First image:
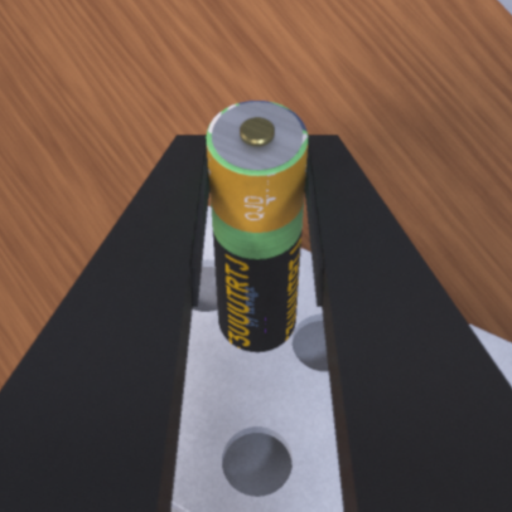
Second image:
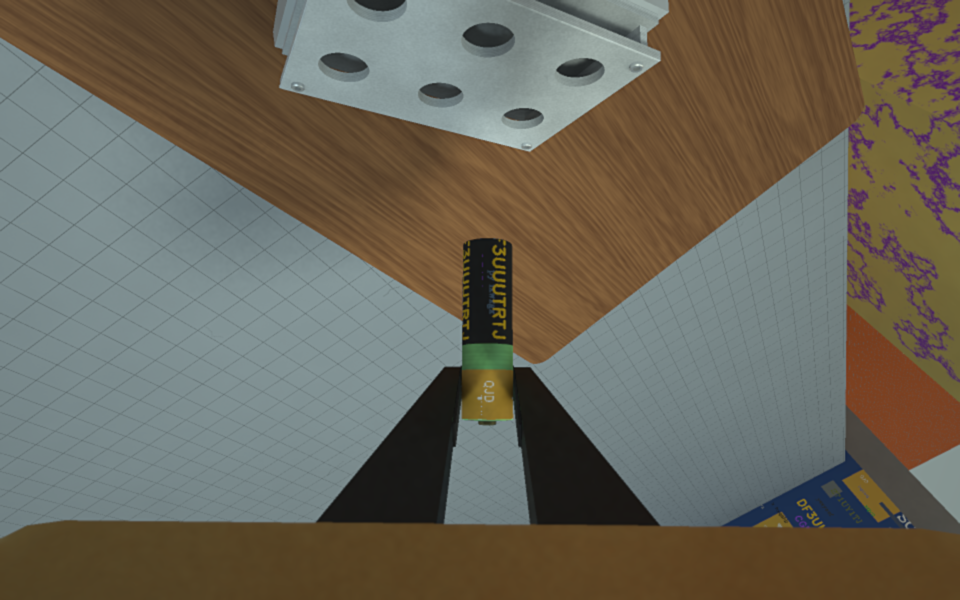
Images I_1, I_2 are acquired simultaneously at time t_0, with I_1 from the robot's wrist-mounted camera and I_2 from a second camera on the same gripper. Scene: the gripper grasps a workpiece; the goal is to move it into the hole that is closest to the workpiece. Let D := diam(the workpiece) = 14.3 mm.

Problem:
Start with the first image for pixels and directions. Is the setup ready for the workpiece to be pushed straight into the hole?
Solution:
Yes. It's lined up and straight, so guide it straight in.
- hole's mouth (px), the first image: (257, 460)
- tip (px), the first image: (257, 318)
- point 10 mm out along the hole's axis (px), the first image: (257, 443)
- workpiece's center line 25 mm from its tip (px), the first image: (257, 238)
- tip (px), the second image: (487, 244)
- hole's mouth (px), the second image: (488, 40)
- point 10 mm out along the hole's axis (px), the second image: (488, 70)
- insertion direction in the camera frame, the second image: [0.01, -0.98, 0.18]
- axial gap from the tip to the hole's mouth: 65.6 mm
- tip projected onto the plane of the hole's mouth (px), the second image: (488, 40)
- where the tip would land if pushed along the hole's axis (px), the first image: (257, 460)
